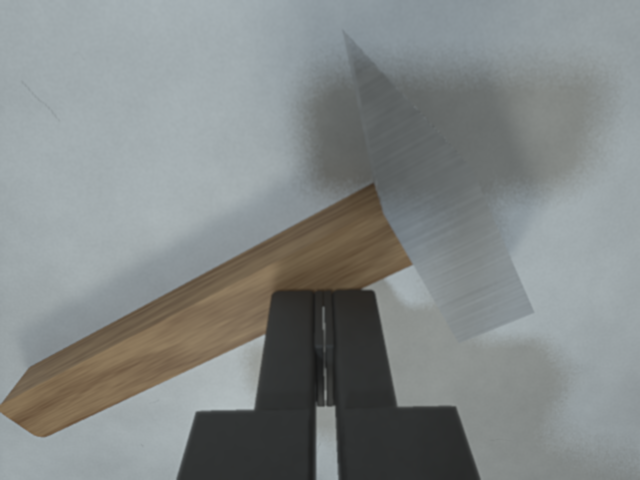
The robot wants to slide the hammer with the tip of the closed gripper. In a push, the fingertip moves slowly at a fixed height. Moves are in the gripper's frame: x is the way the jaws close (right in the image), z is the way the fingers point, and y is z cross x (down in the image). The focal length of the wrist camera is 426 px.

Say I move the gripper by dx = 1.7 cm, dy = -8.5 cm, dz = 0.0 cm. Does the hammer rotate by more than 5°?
Yes.

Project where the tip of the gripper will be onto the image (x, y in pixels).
(395, 7)

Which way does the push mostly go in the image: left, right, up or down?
up

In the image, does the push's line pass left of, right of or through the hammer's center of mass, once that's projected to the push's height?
Left of it
